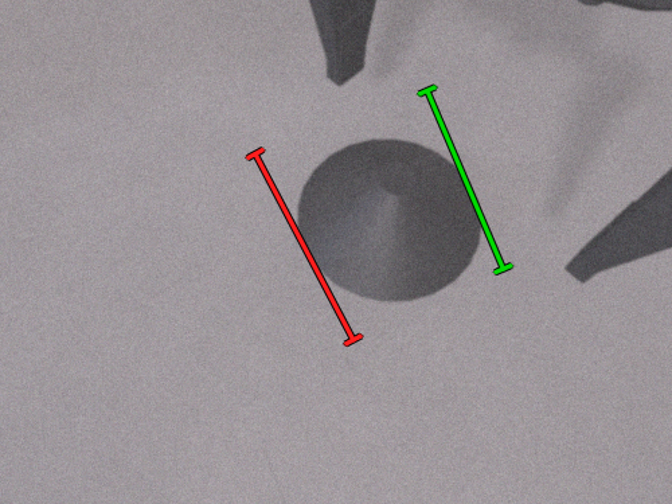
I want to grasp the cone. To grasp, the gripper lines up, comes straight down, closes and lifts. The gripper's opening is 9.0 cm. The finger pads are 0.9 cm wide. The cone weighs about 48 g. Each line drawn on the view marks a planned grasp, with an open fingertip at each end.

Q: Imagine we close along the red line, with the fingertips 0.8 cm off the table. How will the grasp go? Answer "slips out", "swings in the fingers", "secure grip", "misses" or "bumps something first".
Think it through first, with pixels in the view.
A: Open fingertips: [255, 153] and [353, 339]
Way in: clear.
Between the pads: nothing. They close 0.5 cm short of it.
Answer: misses
